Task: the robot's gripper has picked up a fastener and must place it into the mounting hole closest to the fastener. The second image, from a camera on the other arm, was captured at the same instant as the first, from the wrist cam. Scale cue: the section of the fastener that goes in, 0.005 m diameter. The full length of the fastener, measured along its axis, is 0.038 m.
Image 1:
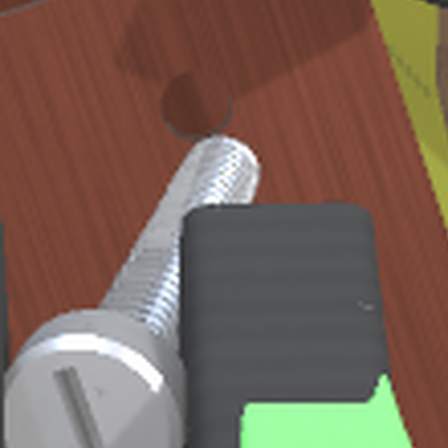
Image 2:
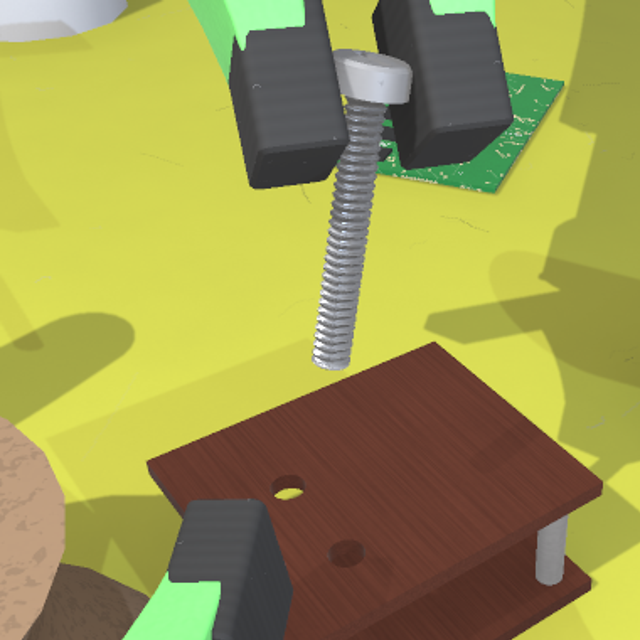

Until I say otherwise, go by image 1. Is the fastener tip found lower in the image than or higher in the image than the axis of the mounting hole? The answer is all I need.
Higher
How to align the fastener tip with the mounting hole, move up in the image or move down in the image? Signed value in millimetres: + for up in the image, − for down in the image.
-2.0
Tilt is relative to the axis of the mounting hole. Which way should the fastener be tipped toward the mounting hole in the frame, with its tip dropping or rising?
dropping
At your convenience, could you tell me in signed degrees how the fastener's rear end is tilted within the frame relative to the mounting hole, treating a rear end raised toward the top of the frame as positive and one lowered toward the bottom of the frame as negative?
-9°
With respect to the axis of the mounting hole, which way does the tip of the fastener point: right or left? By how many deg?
13° right
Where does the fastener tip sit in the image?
(222, 171)
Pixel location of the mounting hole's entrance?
(196, 106)
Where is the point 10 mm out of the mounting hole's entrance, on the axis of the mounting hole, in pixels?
(202, 128)
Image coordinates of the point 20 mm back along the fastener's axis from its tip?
(159, 289)
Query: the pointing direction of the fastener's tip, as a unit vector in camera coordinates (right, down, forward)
[0.24, -0.25, 0.94]
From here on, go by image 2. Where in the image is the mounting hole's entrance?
(346, 553)
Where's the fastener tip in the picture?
(330, 362)
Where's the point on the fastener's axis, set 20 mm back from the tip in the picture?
(350, 213)
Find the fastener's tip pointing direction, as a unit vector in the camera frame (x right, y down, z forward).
[-0.21, 0.88, 0.42]
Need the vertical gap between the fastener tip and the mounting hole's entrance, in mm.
37.7
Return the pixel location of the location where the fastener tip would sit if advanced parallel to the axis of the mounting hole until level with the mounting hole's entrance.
(349, 562)
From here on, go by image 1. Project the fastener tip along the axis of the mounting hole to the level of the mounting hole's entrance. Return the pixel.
(196, 80)
